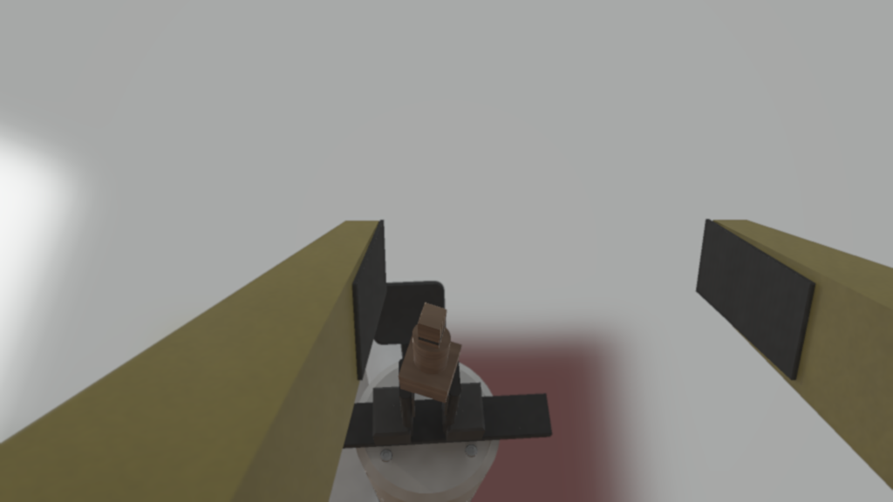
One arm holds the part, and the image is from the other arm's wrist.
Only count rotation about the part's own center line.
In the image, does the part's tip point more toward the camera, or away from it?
Toward

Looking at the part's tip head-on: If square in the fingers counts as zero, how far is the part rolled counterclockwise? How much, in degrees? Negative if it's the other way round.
-21
